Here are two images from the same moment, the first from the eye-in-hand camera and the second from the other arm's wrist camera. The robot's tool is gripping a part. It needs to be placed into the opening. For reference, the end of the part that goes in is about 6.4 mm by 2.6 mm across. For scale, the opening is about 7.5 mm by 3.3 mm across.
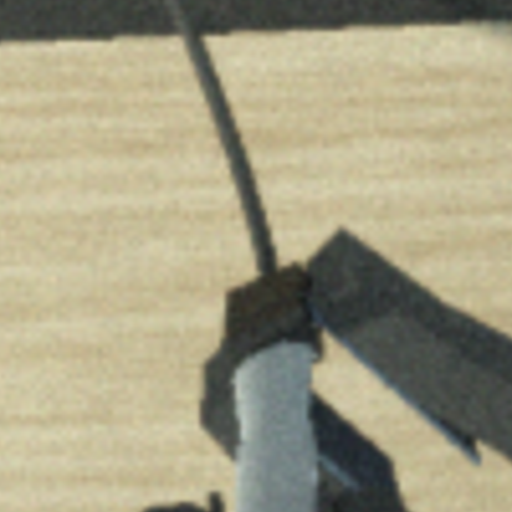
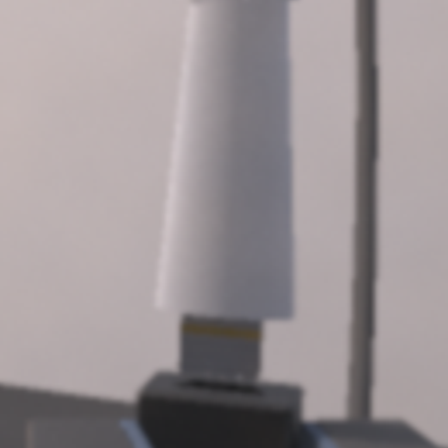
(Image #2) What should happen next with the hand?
It's lined up and straight, so guide it straight in.
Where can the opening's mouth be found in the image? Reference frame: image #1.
(273, 352)
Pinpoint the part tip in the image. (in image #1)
(273, 354)
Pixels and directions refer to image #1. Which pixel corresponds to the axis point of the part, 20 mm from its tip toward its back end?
(274, 408)
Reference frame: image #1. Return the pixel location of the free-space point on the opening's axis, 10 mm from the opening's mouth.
(274, 377)
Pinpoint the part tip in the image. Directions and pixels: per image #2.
(221, 372)
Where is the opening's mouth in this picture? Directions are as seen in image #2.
(221, 386)
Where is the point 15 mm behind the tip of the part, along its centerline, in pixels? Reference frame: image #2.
(230, 184)
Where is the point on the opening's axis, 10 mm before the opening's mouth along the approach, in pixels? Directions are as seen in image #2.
(227, 262)
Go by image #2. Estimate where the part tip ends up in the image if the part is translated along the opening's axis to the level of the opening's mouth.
(221, 386)
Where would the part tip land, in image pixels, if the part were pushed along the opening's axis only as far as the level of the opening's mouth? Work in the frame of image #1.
(273, 352)
